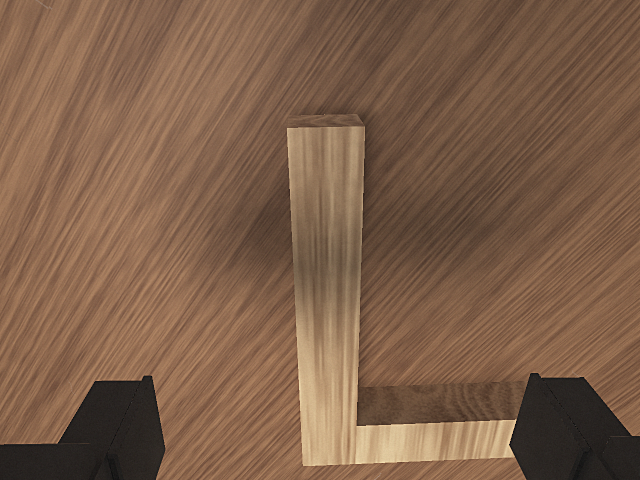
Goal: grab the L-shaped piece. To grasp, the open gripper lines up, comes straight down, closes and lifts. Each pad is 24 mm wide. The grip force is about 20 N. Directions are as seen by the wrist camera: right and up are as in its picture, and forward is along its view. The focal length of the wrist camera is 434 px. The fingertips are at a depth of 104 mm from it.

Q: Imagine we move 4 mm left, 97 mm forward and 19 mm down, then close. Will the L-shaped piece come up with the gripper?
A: Yes.
